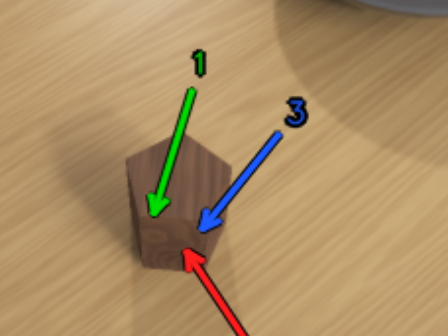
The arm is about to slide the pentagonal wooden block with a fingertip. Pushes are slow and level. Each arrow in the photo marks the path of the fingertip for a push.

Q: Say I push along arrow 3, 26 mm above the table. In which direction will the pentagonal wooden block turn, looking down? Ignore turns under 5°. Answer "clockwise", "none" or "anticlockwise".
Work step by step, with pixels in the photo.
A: The push goes from (278, 134) to (202, 228).
In the photo, it goes mostly down.
The center of mass is at (176, 206). Projected to the push's height, it's at (177, 196).
The push's line passes right of the center of mass.
Pushing down, right of the center of mass, turns it clockwise.
Answer: clockwise
